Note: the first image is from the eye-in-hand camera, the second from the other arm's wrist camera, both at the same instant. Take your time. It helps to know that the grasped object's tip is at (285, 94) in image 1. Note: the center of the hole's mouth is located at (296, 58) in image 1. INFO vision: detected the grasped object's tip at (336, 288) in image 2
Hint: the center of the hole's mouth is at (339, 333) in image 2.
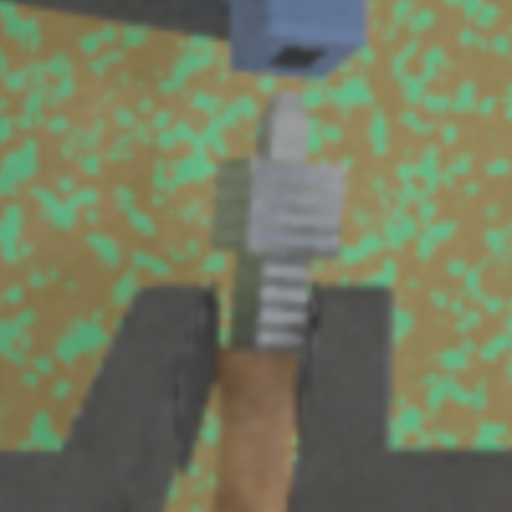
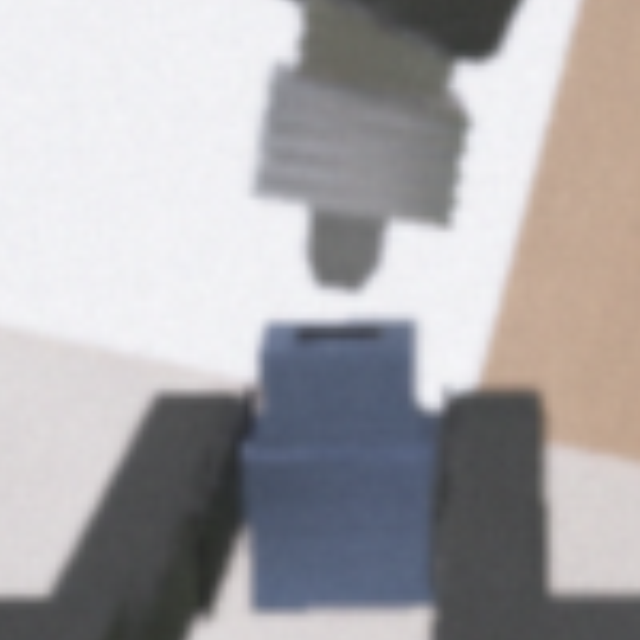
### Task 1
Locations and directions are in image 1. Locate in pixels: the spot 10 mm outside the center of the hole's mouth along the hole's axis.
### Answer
(297, 143)
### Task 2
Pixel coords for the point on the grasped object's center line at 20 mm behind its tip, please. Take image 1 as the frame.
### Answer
(270, 270)
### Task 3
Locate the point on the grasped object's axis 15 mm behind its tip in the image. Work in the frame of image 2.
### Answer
(364, 121)
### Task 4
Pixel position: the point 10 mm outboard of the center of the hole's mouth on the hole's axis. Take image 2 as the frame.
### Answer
(335, 222)
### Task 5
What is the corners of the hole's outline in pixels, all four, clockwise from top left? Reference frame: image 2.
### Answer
(298, 328), (381, 326), (381, 338), (296, 340)
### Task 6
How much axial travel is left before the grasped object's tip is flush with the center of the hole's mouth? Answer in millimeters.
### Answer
4 mm
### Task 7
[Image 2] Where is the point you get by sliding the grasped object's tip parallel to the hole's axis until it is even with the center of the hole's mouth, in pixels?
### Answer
(338, 337)
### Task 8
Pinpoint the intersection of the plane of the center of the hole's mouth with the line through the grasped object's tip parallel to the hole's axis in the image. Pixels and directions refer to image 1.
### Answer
(285, 56)
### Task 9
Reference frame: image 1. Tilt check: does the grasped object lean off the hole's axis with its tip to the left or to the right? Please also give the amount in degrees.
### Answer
6 deg right
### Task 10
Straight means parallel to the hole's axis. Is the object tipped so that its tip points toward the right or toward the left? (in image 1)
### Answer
Its tip points toward the right.
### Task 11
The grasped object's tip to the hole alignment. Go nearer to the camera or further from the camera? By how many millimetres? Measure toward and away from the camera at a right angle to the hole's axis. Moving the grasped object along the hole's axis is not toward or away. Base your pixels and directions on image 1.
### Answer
1 mm further
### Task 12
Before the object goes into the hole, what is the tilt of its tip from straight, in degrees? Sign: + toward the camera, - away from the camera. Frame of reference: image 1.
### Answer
+10°
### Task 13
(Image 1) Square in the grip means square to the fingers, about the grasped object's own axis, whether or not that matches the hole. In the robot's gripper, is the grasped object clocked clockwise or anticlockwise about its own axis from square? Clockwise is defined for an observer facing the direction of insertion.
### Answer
clockwise
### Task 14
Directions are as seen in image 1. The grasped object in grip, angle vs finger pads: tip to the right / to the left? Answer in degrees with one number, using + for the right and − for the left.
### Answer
+5
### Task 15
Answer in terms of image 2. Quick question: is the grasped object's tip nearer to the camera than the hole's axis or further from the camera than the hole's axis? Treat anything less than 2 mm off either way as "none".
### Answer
none
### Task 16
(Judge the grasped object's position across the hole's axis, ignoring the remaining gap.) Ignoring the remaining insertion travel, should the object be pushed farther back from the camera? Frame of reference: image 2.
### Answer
Yes.
